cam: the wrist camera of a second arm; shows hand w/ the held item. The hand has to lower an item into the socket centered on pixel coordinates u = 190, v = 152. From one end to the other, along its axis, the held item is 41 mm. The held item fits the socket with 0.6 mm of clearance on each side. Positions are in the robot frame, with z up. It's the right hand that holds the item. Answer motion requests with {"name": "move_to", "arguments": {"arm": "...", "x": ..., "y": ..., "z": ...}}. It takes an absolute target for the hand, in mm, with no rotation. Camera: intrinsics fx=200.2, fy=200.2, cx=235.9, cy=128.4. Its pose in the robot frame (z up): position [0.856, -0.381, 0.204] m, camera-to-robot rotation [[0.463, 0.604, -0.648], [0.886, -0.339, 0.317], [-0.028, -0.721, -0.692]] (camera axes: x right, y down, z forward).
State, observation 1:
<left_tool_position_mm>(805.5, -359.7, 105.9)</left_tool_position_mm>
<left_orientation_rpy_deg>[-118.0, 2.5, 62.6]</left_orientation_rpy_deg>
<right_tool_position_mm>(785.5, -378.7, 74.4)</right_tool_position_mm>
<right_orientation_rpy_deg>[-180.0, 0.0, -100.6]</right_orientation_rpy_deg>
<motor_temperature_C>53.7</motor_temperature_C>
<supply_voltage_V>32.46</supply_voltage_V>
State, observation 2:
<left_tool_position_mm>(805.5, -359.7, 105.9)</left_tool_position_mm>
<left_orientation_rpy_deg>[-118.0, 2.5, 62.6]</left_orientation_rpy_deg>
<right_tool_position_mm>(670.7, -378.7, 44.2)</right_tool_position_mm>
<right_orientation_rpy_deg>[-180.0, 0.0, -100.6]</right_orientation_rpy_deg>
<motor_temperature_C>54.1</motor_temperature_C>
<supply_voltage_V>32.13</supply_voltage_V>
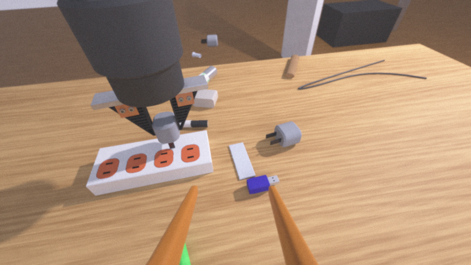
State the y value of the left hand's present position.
-359.7

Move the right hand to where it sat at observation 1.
{"name": "move_to", "arguments": {"arm": "right", "x": 785.5, "y": -378.7, "z": 74.4}}

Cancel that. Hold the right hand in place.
{"name": "move_to", "arguments": {"arm": "right", "x": 670.7, "y": -378.7, "z": 44.2}}
